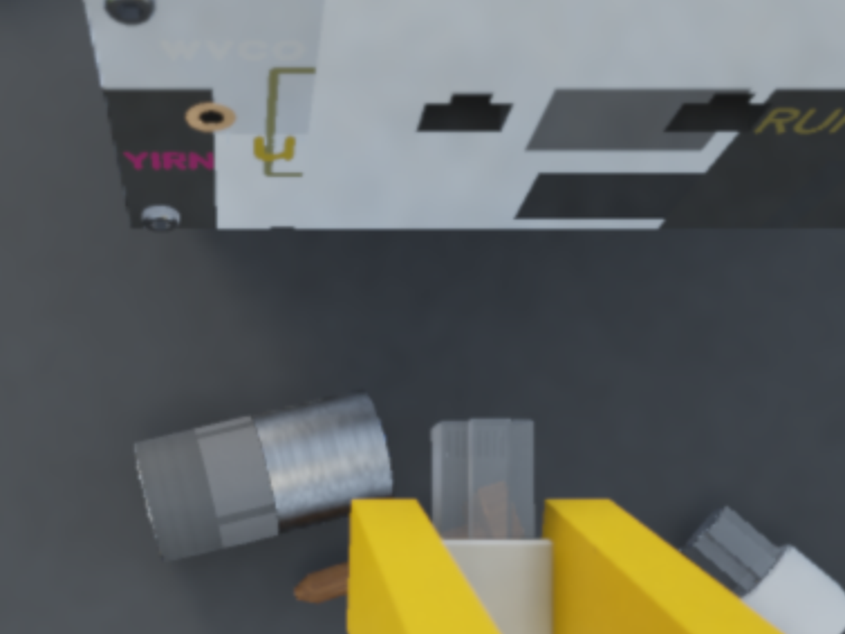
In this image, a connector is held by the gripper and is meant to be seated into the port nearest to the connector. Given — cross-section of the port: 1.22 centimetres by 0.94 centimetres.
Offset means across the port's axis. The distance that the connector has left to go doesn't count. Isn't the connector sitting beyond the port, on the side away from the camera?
No
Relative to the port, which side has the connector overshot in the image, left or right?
Right
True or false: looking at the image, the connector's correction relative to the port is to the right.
False
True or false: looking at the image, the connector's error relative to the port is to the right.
True
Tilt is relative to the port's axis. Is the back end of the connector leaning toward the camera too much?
No
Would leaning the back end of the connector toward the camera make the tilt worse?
No
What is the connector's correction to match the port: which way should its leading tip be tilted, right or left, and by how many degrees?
Left, 2 degrees
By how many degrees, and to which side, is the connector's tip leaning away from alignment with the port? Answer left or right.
2 degrees, right
